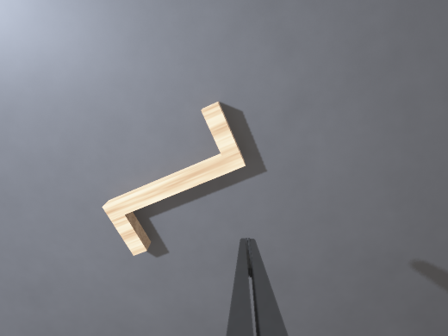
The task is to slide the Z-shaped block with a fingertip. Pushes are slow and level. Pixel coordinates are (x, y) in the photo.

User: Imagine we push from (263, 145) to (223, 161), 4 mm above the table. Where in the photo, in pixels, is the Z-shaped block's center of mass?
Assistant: (173, 184)

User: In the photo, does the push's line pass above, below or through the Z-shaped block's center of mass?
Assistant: Through it

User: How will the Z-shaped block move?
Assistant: It slides along with almost no turn.
